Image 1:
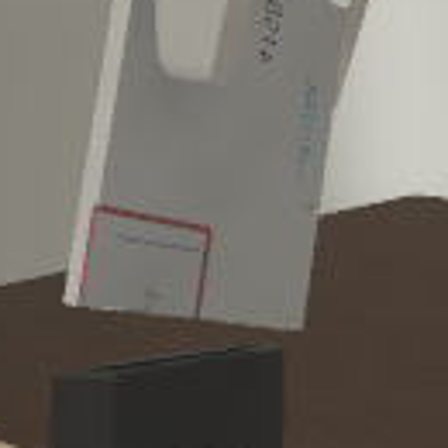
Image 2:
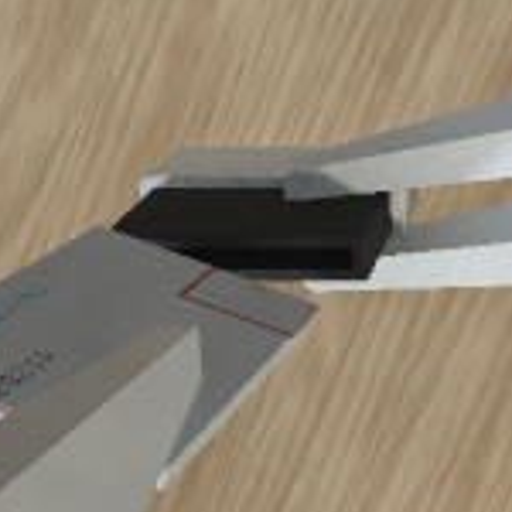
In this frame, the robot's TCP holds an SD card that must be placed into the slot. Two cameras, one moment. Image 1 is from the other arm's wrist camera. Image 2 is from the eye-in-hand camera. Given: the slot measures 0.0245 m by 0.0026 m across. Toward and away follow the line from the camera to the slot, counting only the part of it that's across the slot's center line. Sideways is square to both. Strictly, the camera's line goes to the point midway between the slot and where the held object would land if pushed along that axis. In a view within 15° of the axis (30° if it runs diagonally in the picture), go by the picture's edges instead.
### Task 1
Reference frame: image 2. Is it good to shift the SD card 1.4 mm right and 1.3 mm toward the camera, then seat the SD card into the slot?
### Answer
Not yet. Swing the SD card's rear end 8° right, pivoting on its leading end. Roll it 19° counterclockwise, as seen from its rear end. Then make that move, and guide it straight in.
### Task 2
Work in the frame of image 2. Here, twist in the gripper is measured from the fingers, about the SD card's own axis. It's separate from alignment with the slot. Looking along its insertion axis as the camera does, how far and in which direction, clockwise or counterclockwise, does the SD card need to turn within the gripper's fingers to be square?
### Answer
It needs to turn 19° counterclockwise in the fingers.
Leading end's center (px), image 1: [194, 319]
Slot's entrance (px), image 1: [183, 357]
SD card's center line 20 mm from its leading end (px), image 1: [228, 94]
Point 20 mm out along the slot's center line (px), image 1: [188, 122]
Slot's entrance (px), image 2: [235, 259]
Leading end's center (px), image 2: [206, 273]
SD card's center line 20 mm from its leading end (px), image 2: [101, 356]
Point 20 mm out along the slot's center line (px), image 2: [164, 354]
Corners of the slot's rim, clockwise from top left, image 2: [116, 248], [352, 247], [354, 269], [119, 271]
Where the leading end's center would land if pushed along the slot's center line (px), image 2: [216, 260]
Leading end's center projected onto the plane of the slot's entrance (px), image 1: [194, 355]
